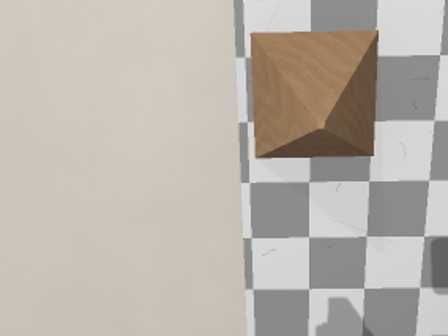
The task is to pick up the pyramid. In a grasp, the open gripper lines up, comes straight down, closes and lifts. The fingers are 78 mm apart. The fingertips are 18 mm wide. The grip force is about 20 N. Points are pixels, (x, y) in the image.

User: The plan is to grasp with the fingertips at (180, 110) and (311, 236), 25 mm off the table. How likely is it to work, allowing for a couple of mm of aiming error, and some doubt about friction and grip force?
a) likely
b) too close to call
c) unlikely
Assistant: c
